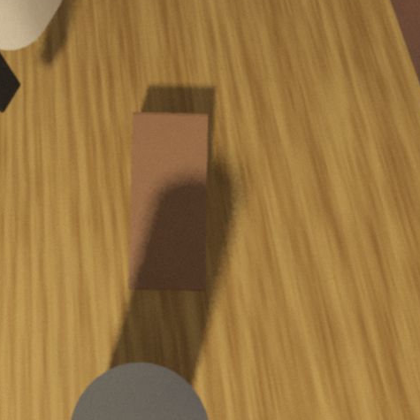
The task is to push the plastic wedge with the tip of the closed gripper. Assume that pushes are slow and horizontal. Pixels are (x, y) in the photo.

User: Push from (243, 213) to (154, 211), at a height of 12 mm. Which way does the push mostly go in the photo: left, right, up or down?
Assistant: left

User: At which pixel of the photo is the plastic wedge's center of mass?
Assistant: (167, 183)

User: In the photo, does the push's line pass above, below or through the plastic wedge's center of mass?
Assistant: Below it

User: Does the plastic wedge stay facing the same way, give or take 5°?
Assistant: No
